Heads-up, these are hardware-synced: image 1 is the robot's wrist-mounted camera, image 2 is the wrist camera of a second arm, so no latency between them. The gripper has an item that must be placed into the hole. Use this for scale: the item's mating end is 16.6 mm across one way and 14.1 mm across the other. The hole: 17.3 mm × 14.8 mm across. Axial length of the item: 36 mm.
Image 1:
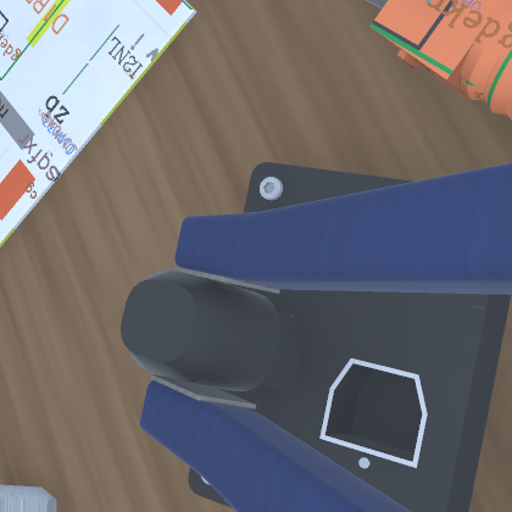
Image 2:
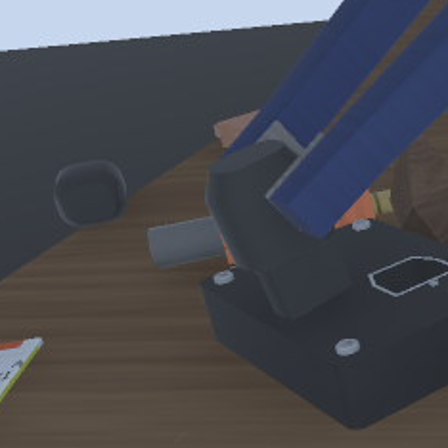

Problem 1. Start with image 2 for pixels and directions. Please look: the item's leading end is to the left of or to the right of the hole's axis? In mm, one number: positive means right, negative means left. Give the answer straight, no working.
-24

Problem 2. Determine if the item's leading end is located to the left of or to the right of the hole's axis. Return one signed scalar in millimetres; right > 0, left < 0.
-24

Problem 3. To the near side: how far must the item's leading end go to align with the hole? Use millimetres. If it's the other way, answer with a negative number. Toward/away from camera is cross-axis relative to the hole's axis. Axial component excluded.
-5

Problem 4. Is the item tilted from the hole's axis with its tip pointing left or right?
Right

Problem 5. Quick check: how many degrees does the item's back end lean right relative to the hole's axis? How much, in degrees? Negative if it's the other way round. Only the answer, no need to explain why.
-9

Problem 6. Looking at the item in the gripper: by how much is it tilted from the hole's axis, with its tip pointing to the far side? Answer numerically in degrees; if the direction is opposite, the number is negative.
1
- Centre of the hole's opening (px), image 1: (375, 409)
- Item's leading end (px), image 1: (267, 346)
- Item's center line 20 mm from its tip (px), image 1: (209, 332)
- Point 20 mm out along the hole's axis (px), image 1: (335, 409)
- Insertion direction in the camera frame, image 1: [0.58, 0.16, 0.80]
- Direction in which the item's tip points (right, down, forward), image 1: [0.68, 0.23, 0.70]
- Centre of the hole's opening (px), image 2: (409, 273)
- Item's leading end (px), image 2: (308, 297)
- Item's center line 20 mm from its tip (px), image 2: (275, 221)
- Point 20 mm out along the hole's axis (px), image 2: (394, 195)
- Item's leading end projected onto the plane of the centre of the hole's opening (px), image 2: (310, 302)
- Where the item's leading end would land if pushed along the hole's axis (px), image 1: (269, 346)

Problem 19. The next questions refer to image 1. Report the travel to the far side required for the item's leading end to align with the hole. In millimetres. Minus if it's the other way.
-22

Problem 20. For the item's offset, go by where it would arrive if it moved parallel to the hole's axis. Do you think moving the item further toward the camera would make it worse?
No
